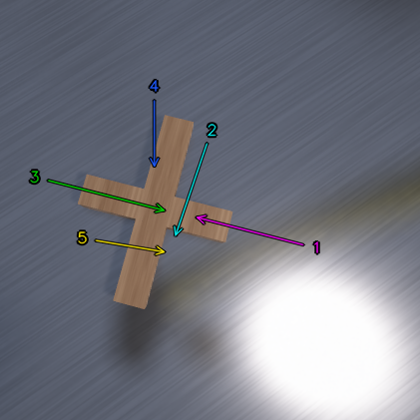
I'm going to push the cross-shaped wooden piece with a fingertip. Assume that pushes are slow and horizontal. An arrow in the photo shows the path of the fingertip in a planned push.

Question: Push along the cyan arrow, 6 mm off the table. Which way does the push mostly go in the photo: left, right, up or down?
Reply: down

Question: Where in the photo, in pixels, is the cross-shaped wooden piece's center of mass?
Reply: [155, 209]

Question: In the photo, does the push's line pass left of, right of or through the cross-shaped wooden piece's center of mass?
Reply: Right of it

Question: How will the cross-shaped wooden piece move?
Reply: It slides, and turns clockwise by about 30° (seen from above).
